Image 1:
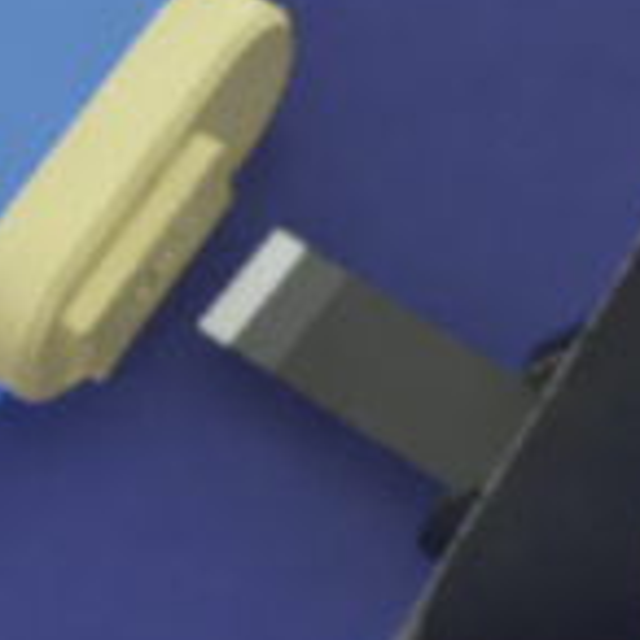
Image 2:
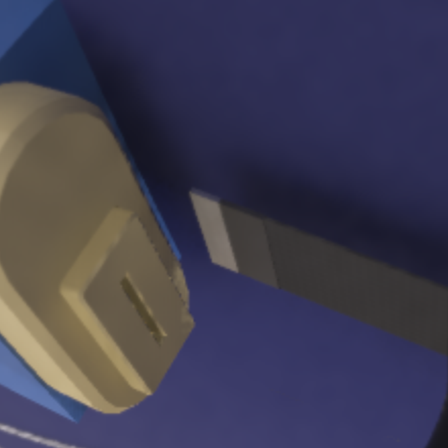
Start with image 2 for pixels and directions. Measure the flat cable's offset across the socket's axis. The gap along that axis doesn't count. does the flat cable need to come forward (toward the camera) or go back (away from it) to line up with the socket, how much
back, 1.8 mm
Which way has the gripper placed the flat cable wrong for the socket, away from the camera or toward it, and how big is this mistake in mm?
Toward the camera, 1.8 mm.
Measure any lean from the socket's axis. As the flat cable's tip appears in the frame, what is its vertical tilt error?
Tip tilted up
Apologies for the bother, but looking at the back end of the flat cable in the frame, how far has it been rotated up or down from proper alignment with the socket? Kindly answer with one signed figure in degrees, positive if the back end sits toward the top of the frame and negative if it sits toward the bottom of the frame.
-2°
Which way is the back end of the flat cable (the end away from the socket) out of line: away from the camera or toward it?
Away from the camera
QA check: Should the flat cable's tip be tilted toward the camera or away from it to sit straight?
The tip should be tilted 4° away from the camera.
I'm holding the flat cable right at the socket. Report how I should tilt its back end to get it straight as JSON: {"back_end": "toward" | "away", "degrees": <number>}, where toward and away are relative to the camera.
{"back_end": "toward", "degrees": 4}
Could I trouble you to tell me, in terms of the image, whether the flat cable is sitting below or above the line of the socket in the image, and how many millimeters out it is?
Above, 12.3 mm
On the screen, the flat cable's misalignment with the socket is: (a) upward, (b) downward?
(a) upward
